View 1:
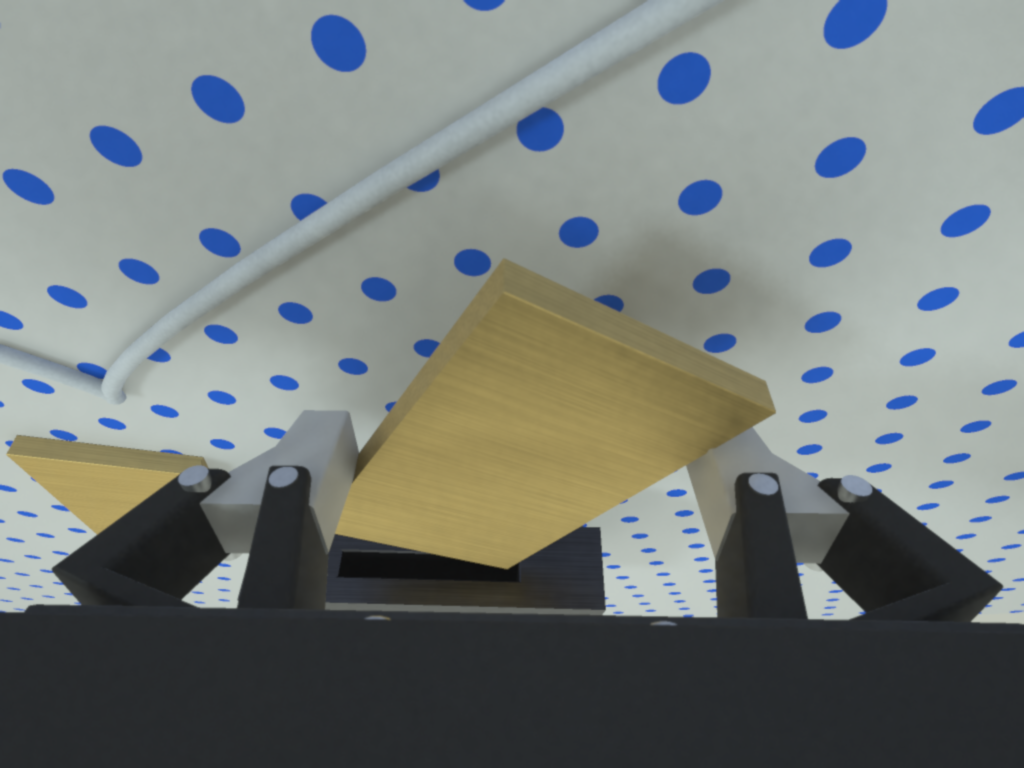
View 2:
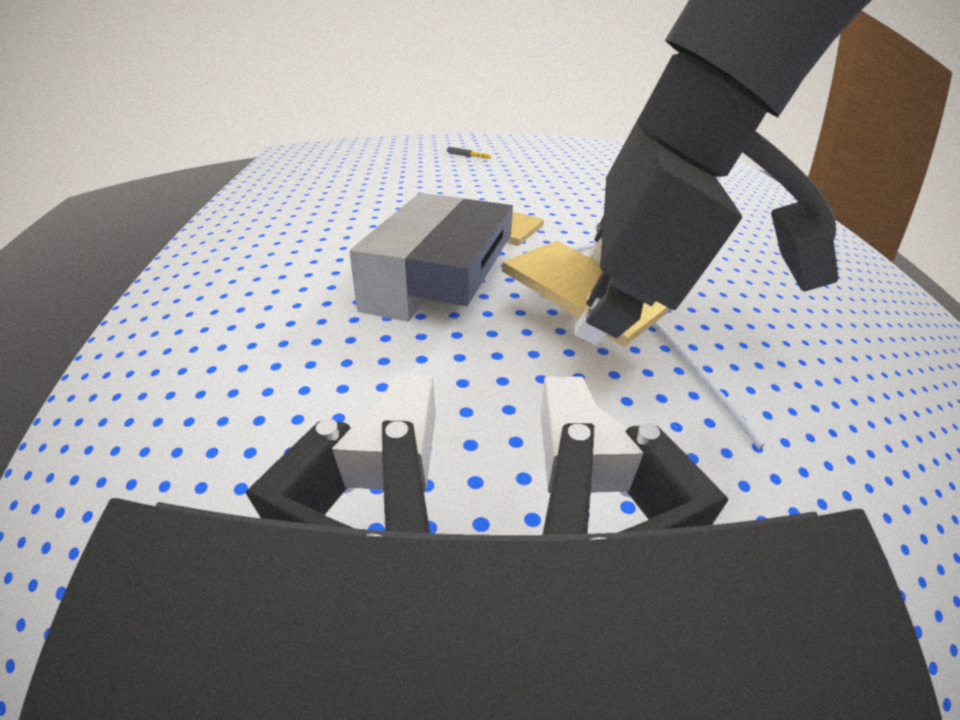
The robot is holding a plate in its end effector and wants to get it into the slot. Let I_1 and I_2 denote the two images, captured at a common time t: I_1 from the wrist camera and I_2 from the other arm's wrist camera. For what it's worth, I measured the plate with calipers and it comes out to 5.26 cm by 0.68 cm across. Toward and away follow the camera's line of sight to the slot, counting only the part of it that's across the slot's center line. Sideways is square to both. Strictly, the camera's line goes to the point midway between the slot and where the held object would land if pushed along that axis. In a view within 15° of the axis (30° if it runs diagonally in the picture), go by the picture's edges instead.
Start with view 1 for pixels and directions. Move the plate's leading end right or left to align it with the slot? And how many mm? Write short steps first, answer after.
Leading end at [419, 538], slot at [429, 565]
Gap along the axis ≈ 24.6 mm
Pushed straight in, it lands at [428, 565]
Its miss has a component of 0.7 px left
Scale that way ≈ 3.47 px/mm
Offset = 0.7 / 3.47 = 0.2 mm
=> 0.2 mm right
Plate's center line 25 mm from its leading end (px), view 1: [463, 502]
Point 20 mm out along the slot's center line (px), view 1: [422, 544]
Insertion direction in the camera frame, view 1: [-0.03, 0.54, 0.84]
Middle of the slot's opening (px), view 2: [493, 248]
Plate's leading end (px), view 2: [530, 254]
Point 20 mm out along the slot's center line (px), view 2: [523, 253]
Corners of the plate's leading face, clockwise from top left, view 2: [502, 261], [556, 240], [555, 248], [501, 271]
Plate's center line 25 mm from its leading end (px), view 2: [561, 271]
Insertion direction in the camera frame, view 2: [-0.96, -0.21, 0.20]
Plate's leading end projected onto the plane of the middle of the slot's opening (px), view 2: [493, 248]
